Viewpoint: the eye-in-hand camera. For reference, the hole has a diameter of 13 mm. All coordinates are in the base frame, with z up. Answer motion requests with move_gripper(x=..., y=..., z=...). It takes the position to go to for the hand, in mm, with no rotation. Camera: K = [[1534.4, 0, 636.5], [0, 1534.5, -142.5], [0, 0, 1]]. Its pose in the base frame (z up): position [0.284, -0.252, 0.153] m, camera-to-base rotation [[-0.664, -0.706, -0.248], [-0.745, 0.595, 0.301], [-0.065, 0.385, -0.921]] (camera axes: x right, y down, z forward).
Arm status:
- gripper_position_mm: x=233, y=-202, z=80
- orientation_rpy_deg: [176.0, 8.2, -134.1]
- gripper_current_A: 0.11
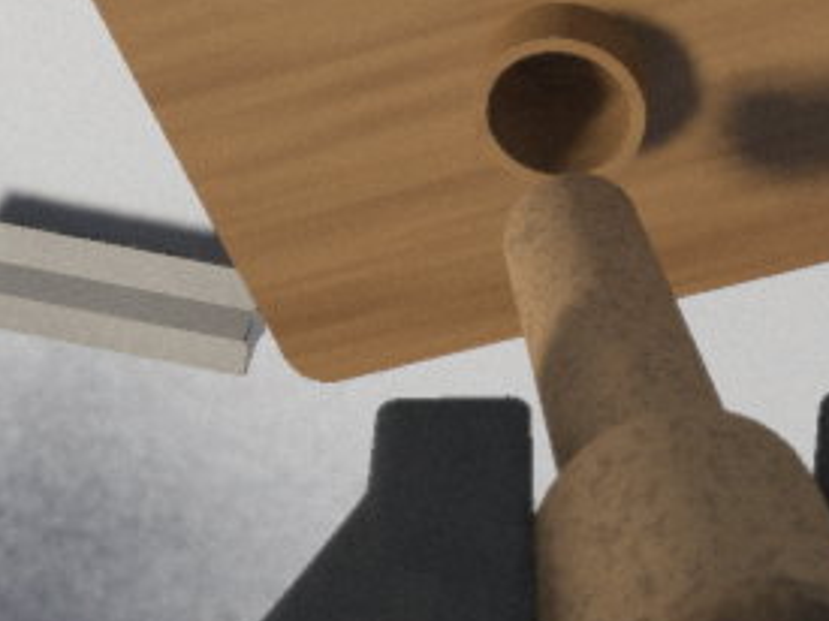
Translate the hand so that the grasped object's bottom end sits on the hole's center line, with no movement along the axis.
move_gripper(x=237, y=-202, z=80)

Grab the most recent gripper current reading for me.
0.11 A
